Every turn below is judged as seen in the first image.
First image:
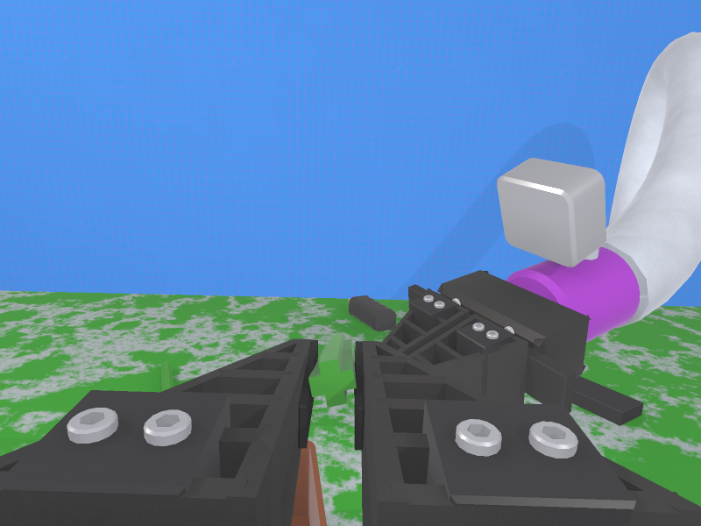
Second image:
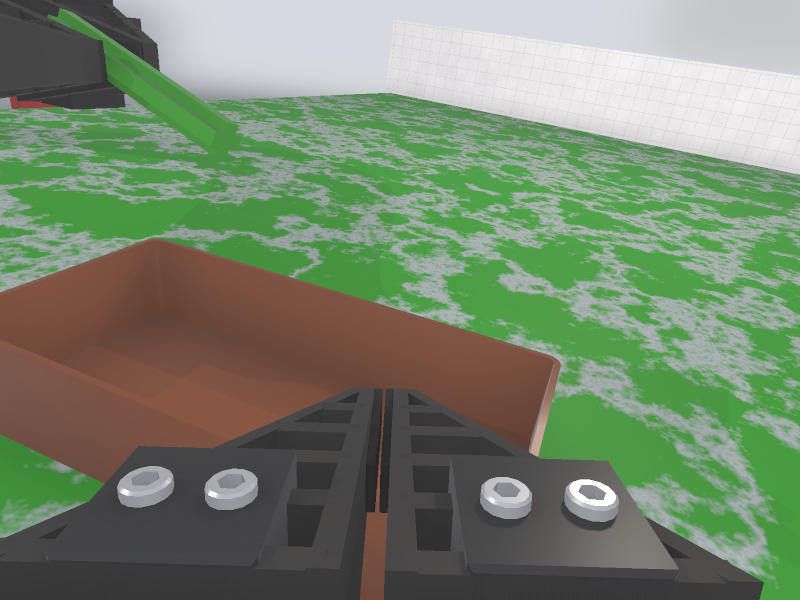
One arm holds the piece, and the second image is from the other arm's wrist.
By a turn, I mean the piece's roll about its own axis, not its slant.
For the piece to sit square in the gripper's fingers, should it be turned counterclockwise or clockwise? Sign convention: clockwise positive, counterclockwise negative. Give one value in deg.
13
